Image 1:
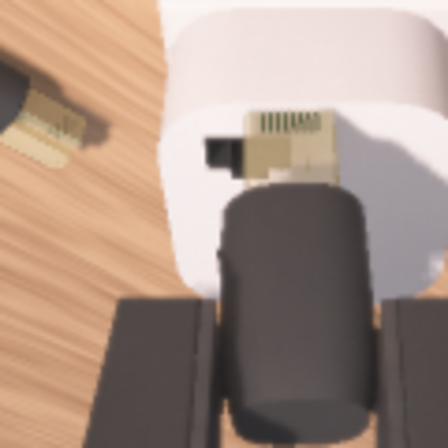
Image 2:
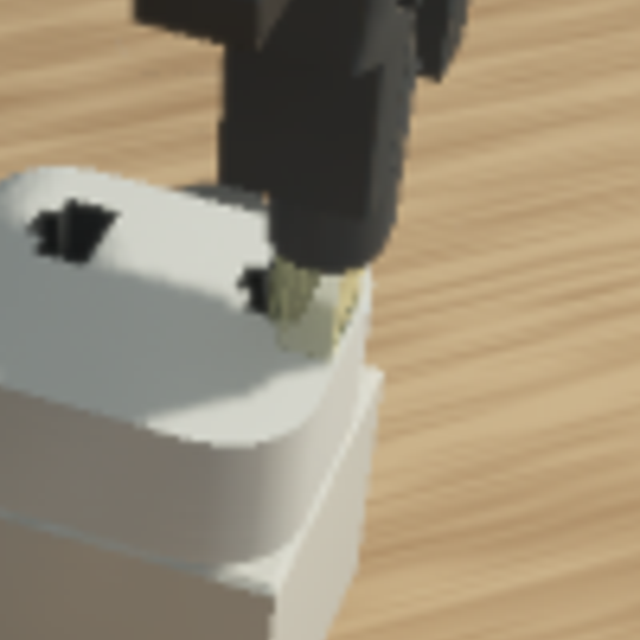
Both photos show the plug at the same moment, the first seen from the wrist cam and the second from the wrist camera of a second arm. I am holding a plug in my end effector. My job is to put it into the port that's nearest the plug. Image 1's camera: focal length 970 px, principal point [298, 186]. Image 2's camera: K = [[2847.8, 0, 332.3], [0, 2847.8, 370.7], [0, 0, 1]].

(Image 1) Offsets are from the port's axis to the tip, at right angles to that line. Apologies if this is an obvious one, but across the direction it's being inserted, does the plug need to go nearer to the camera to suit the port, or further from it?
further
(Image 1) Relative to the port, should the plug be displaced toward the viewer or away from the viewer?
Away from the viewer
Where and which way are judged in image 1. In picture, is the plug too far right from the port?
Yes
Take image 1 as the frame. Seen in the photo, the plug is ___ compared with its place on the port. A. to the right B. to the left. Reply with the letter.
A
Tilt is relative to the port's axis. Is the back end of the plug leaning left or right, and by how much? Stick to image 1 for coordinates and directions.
Right, 2.0°
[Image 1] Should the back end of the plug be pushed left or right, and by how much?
Left, 2.0°
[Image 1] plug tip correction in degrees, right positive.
2.0
